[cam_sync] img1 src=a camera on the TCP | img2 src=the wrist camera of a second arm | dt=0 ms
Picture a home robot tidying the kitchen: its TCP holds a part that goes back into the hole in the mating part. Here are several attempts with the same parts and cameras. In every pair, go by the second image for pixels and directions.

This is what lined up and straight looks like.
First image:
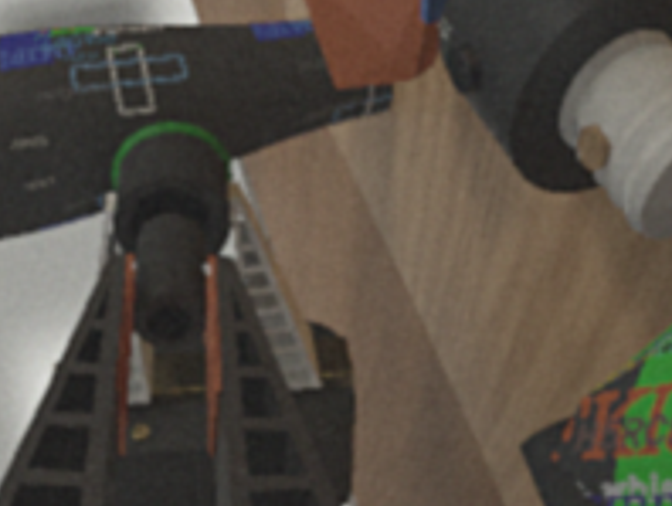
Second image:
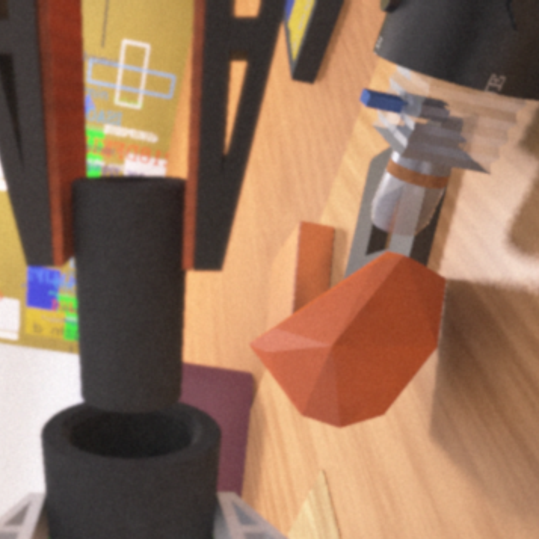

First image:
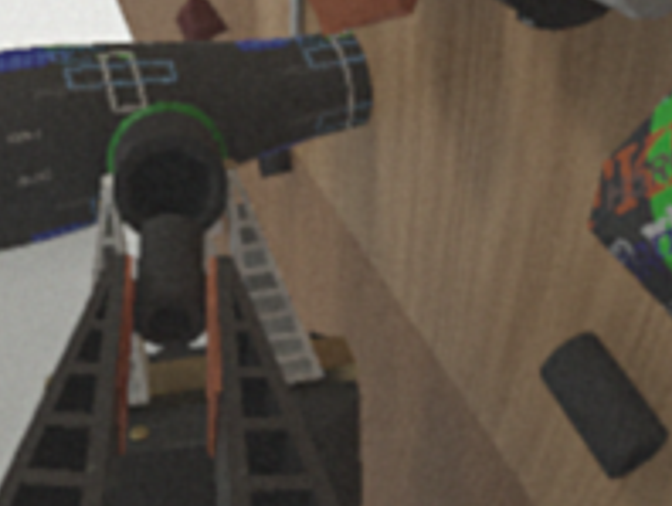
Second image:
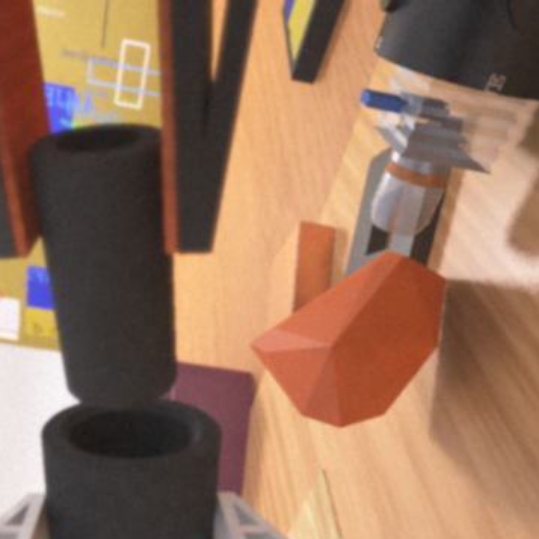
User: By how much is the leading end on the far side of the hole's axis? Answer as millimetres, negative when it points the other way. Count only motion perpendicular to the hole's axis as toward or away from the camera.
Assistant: -8.0
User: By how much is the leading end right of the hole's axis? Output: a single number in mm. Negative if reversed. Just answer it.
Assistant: -1.4
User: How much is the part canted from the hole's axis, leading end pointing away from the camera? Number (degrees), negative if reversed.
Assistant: 11
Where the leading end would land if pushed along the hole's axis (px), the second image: (122, 450)
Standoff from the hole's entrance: 10.7 mm

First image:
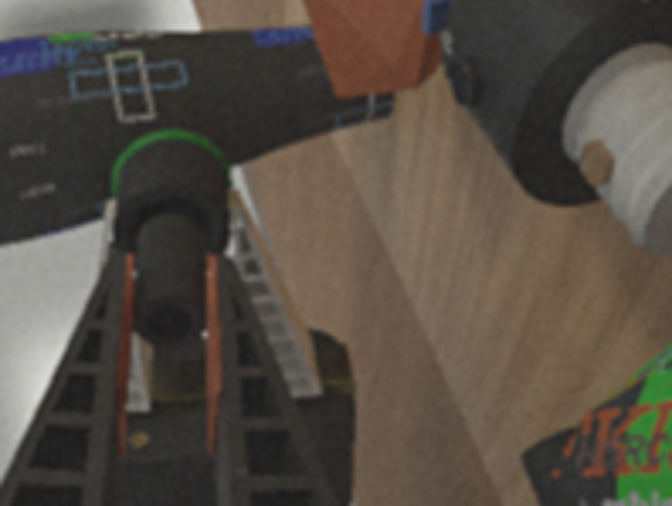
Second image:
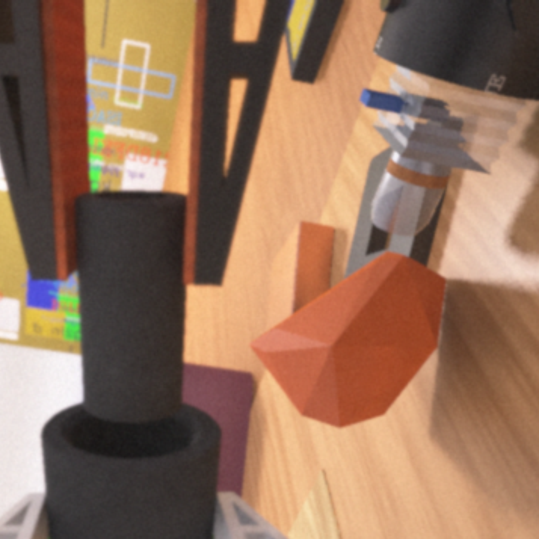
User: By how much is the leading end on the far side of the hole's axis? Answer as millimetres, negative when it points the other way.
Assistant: 1.1
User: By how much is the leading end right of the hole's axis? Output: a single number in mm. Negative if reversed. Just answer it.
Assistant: 0.2
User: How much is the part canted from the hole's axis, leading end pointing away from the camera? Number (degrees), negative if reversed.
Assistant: 0
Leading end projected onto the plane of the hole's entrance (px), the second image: (132, 424)
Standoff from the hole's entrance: 3.6 mm
